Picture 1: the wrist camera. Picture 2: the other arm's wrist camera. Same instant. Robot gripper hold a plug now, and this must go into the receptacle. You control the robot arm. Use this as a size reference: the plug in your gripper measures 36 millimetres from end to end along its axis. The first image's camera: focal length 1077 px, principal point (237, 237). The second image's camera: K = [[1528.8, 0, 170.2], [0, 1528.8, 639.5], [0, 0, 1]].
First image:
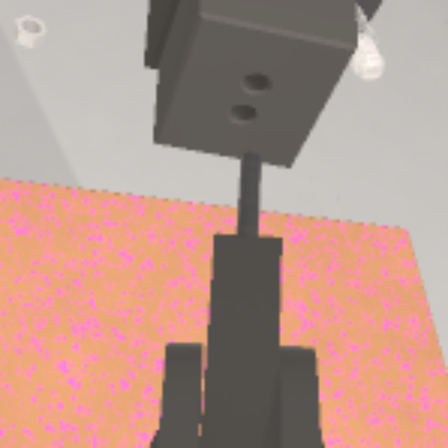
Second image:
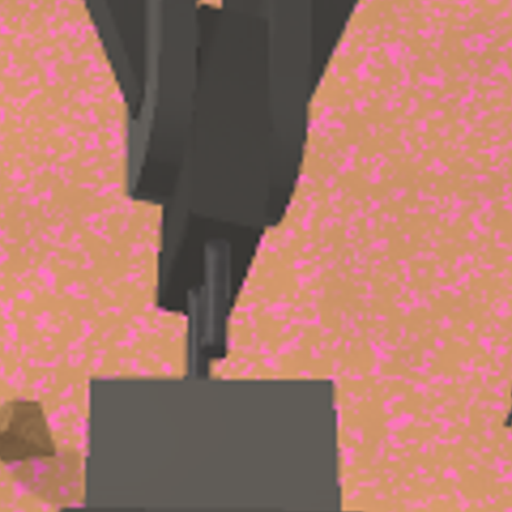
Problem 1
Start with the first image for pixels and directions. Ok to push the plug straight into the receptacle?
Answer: Not yet. Twist the plug 13.7° clockwise, as seen from its back end. Then guide it straight in.
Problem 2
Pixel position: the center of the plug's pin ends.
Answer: (250, 173)
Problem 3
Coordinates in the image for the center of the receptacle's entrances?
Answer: (249, 99)
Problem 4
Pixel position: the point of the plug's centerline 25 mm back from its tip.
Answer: (238, 406)
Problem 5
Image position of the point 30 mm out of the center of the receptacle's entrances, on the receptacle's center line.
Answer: (245, 361)
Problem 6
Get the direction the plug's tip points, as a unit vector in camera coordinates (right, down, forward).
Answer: [0.04, -0.84, 0.55]
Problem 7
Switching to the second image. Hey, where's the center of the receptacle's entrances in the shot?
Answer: (207, 473)
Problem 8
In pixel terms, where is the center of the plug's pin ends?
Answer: (205, 374)
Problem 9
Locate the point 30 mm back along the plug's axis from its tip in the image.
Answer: (215, 107)
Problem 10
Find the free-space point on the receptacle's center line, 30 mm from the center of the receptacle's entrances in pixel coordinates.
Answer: (207, 184)
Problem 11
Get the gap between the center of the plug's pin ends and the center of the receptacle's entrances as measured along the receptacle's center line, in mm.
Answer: 9 mm
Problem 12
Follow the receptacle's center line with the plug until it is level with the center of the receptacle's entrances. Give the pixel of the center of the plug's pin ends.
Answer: (205, 473)
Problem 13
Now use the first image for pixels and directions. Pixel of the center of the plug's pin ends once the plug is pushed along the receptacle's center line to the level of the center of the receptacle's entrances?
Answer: (251, 100)
